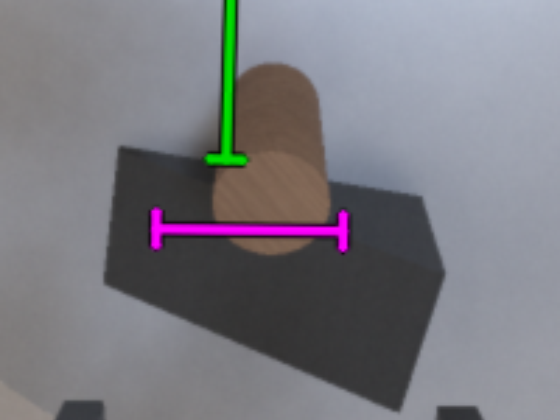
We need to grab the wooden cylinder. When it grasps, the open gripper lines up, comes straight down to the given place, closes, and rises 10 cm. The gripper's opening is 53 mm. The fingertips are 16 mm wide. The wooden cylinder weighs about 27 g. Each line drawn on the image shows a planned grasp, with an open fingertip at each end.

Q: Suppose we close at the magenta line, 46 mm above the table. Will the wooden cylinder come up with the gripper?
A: No
